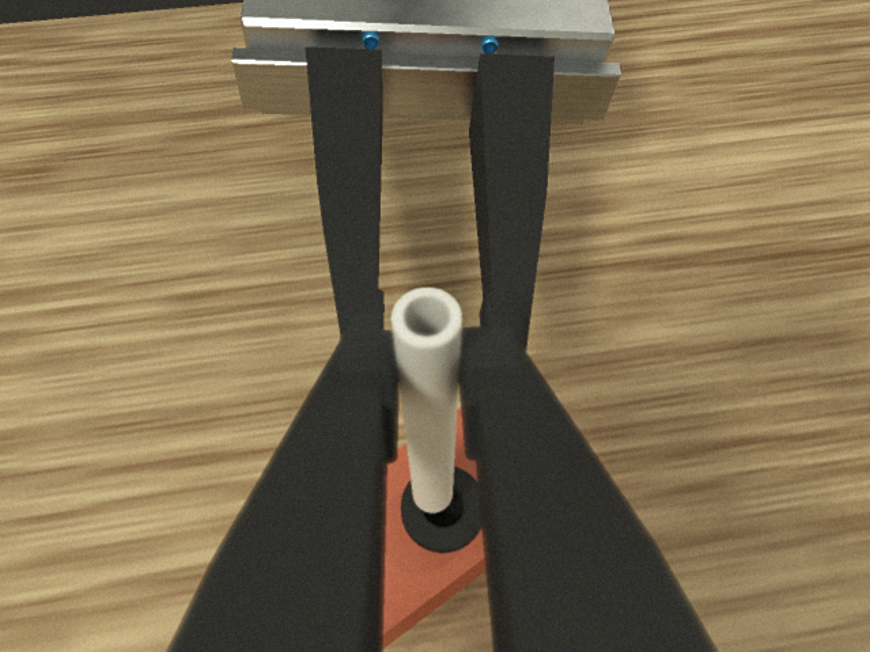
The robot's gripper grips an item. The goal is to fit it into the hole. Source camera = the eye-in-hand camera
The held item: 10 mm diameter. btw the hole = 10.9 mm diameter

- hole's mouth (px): [443, 505]
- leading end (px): [432, 492]
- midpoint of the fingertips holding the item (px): [428, 357]
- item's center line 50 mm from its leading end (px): [430, 416]
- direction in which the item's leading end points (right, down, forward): [0.00, 0.50, 0.87]
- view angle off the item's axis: 16°
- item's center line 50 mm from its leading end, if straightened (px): [435, 416]
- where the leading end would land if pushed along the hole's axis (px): [432, 502]

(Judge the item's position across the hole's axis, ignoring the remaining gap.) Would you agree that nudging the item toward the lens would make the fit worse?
No

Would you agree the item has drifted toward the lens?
No

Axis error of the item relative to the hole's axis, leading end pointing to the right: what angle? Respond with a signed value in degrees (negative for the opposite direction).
1
